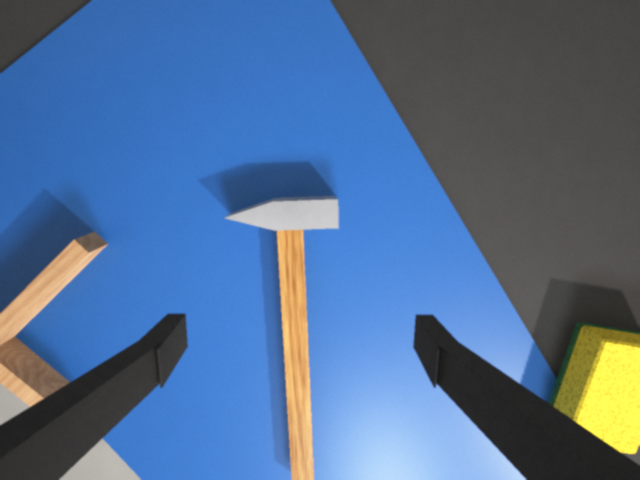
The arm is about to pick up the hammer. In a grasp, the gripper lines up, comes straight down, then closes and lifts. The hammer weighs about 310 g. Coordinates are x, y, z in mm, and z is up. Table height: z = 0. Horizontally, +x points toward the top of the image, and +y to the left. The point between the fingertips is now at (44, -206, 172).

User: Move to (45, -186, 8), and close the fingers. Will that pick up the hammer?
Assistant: Yes

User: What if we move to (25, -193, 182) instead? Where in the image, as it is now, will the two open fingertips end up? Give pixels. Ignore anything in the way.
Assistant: (149, 388) and (385, 388)

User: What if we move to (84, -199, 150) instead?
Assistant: (178, 222) and (389, 224)
